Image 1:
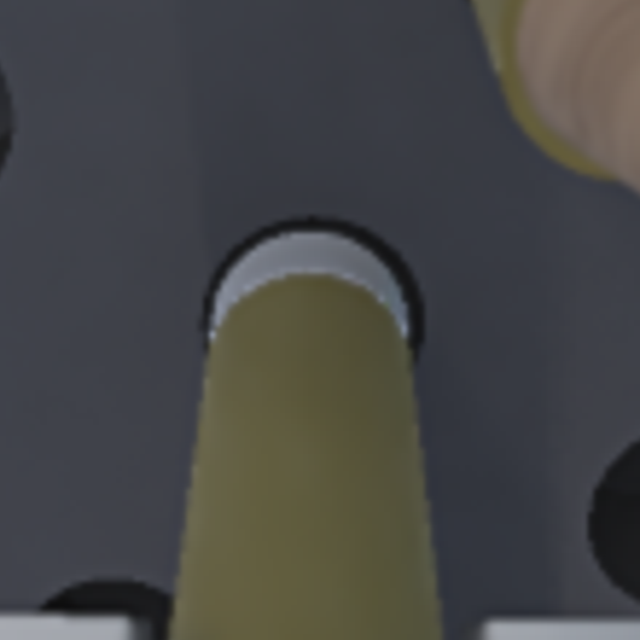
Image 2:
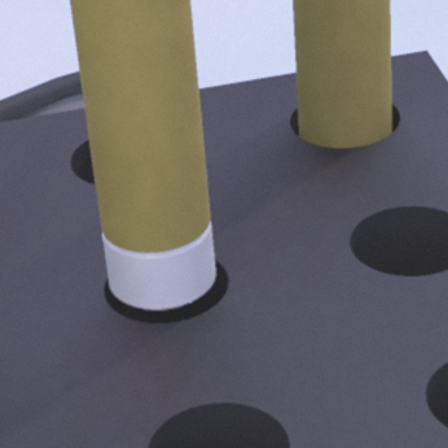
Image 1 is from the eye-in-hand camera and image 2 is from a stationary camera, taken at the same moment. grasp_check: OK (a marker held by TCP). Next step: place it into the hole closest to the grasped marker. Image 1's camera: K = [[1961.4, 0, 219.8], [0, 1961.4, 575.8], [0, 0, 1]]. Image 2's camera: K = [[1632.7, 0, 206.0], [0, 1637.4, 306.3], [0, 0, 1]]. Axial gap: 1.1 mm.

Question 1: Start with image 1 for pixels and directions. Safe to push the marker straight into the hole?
Yes. It's lined up and straight, so guide it straight in.
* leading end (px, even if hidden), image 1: (309,320)
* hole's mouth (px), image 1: (313,324)
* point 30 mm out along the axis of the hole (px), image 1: (312,474)
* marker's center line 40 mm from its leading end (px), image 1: (307,534)
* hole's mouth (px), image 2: (166,285)
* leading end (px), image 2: (162,282)
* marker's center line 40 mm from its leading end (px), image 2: (134,39)
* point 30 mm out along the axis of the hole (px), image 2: (146,109)
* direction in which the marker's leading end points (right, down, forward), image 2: [0.08, 0.80, 0.60]
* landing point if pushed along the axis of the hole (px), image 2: (163,288)
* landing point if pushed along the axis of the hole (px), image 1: (309,315)
